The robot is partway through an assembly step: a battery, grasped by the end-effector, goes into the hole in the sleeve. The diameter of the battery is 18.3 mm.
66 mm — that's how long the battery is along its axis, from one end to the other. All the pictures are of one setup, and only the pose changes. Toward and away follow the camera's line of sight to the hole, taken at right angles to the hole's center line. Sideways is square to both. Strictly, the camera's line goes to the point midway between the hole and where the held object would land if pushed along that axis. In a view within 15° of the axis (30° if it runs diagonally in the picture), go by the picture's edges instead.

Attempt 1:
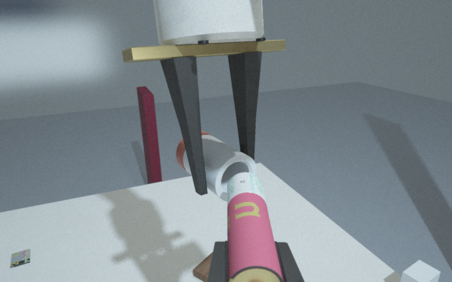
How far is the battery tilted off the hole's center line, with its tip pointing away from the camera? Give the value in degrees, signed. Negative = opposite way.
27
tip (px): (244, 187)
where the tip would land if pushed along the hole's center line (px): (229, 177)

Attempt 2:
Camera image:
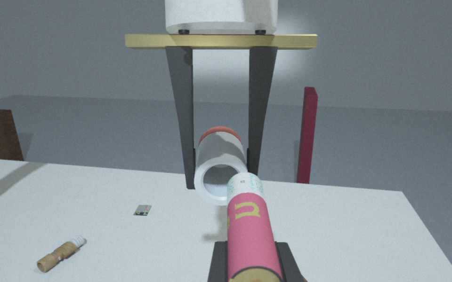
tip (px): (244, 187)
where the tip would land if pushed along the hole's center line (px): (244, 186)

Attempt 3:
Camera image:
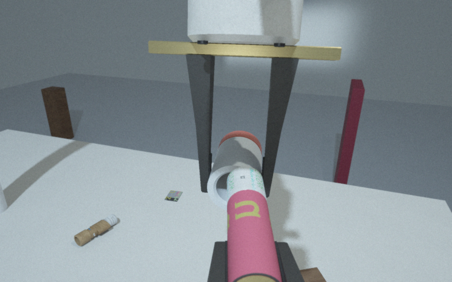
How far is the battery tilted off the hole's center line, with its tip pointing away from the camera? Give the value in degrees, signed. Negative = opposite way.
-2
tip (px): (244, 181)
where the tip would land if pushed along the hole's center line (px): (244, 179)

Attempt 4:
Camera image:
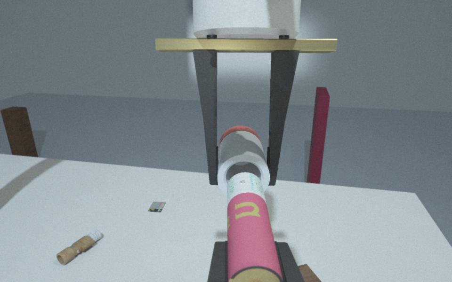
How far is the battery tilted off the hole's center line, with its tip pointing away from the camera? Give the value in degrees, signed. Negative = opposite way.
0
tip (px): (244, 187)
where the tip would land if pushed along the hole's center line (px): (243, 178)

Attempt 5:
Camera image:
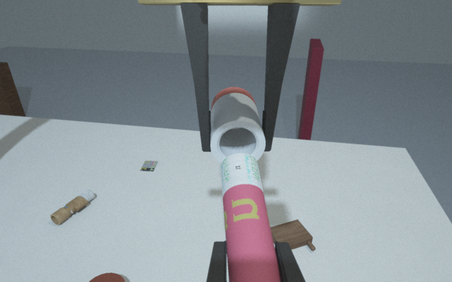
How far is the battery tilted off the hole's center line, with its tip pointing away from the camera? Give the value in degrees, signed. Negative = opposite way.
-11
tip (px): (238, 166)
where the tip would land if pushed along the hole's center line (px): (237, 152)
